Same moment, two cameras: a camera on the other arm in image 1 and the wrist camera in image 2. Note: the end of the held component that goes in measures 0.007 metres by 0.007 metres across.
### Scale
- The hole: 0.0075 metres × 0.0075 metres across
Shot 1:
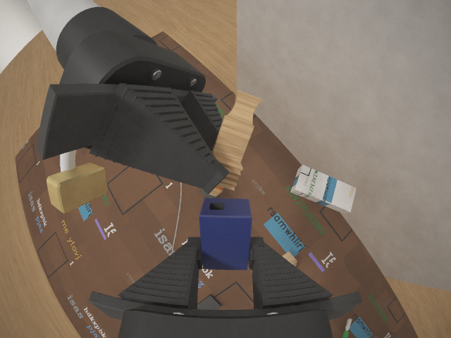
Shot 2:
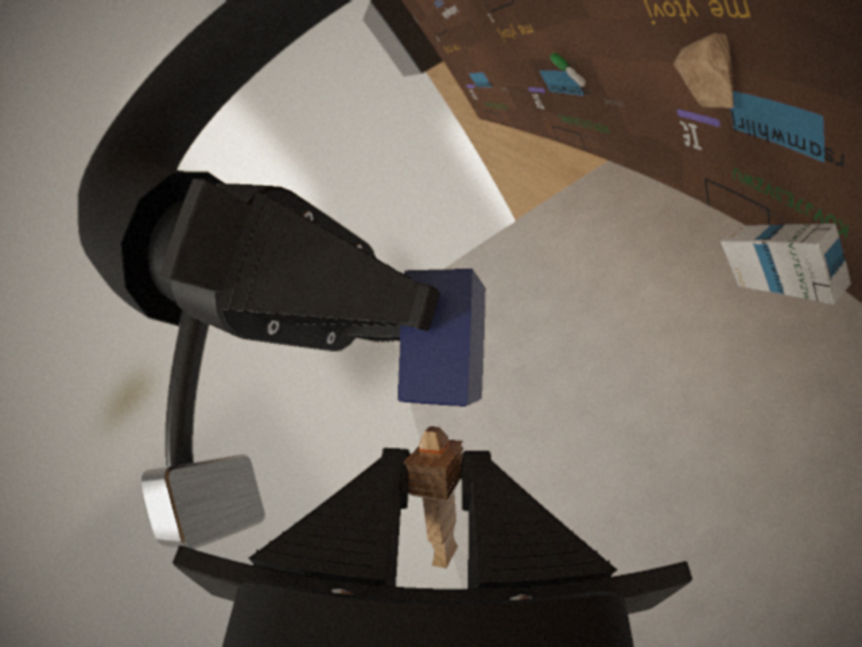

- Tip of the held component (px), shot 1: (212, 193)
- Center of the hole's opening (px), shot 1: (217, 206)
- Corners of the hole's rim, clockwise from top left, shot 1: (210, 202), (224, 202), (224, 210), (208, 209)
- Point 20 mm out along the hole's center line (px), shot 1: (216, 168)
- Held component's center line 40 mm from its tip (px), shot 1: (241, 114)
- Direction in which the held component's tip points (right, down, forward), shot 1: [-0.33, 0.90, 0.27]
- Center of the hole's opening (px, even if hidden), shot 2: (438, 402)
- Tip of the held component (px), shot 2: (432, 429)
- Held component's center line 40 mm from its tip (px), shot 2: (443, 536)
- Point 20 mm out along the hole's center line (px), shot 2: (435, 471)
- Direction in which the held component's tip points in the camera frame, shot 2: [-0.09, -0.98, -0.19]
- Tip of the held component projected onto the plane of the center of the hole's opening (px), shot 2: (433, 403)
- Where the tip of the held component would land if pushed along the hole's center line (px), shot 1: (213, 206)
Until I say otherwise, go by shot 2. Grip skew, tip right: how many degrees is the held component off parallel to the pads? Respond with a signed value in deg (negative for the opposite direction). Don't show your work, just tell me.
-6
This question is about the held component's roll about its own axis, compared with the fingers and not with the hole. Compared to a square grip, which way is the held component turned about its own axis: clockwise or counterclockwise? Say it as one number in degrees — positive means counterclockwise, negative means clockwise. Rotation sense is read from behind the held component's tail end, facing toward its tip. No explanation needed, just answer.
20
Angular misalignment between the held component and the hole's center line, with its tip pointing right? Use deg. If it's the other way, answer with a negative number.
-7
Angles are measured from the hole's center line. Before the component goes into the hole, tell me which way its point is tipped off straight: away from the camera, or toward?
Toward
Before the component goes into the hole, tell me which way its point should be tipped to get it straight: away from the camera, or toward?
Away
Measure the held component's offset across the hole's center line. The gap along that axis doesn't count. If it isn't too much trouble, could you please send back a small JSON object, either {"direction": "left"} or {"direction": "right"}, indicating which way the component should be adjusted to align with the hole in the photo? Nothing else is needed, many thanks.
{"direction": "right"}
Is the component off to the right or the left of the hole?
It's off to the left.
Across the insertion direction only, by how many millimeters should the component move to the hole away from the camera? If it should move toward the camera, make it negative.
+1.6 mm
